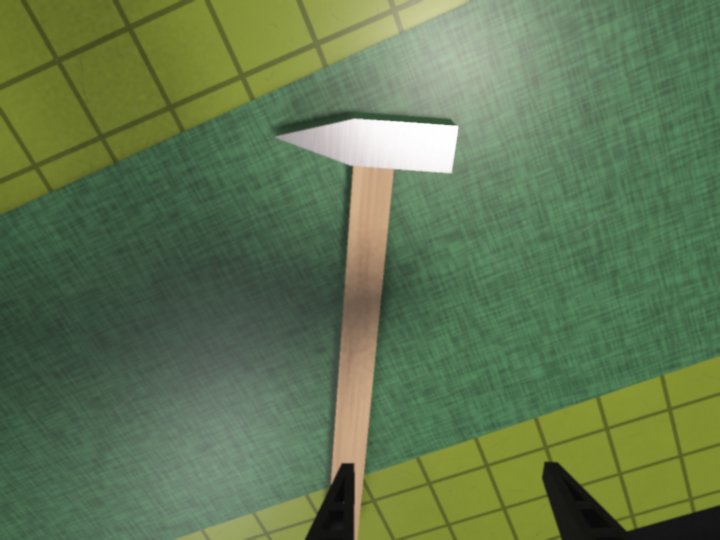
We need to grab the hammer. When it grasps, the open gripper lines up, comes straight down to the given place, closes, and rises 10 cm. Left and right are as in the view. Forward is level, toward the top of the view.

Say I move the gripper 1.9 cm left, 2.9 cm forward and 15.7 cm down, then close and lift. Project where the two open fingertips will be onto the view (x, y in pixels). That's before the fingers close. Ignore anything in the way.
[314, 187] and [414, 186]

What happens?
It's held firmly, and lifts cleanly.
